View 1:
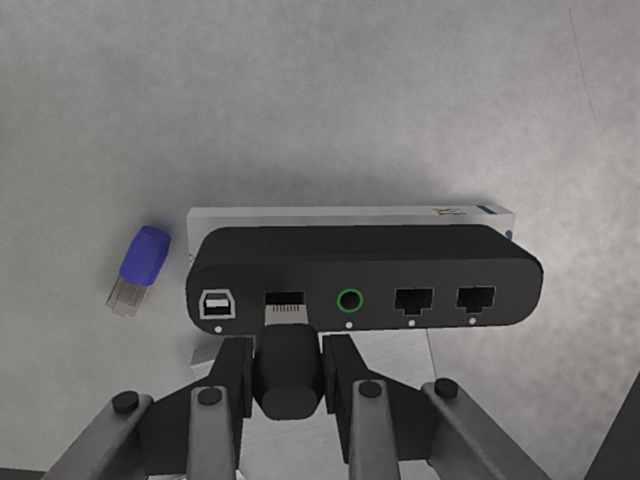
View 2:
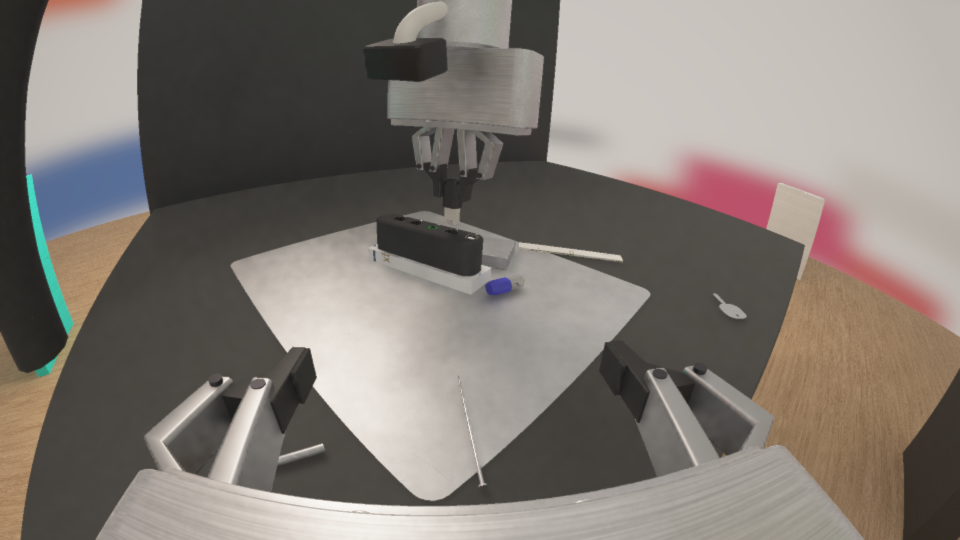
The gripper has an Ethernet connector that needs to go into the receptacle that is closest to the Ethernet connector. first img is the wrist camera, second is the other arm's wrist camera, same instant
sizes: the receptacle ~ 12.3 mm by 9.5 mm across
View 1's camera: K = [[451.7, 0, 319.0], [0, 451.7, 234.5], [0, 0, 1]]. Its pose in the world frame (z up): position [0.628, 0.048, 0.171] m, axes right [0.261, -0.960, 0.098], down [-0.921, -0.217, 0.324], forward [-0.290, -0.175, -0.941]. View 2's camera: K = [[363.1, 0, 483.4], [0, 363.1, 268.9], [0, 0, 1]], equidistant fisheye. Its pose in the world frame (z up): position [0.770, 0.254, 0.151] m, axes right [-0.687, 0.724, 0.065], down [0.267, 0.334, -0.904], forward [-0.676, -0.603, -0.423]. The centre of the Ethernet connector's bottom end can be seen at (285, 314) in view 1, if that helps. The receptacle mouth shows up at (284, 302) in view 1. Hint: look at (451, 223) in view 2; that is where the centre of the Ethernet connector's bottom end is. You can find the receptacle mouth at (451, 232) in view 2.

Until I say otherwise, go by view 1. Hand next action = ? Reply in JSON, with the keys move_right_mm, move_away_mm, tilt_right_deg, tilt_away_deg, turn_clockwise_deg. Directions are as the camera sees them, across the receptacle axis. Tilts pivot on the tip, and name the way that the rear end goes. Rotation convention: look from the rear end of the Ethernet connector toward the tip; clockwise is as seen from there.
{"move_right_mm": -0.2, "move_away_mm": 0.2, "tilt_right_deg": 0, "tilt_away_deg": 0, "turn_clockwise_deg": 0}
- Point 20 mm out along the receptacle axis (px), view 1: (286, 336)
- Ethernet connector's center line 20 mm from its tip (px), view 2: (452, 201)
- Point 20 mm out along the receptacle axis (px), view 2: (452, 210)
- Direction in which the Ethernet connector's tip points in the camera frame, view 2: [-0.07, 0.90, 0.42]
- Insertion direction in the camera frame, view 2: [-0.06, 0.90, 0.42]
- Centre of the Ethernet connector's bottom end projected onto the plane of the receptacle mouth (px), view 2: (451, 232)
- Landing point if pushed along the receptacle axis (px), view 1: (285, 301)
